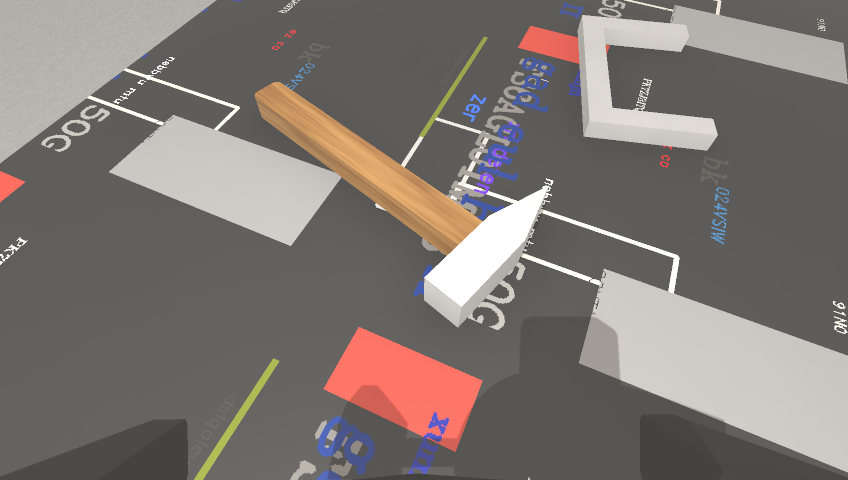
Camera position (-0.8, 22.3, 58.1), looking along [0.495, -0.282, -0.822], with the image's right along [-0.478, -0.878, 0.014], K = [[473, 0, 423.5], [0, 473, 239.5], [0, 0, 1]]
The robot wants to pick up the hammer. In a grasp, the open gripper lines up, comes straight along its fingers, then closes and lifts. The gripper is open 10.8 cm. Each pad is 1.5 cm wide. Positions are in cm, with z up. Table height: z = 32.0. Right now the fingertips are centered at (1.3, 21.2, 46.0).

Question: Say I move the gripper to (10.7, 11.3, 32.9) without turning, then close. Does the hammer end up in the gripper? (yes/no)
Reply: yes

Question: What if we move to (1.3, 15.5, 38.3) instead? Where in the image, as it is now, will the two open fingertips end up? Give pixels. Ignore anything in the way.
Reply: (408, 415) and (672, 413)

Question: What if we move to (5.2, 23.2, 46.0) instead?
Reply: (79, 350) and (485, 347)
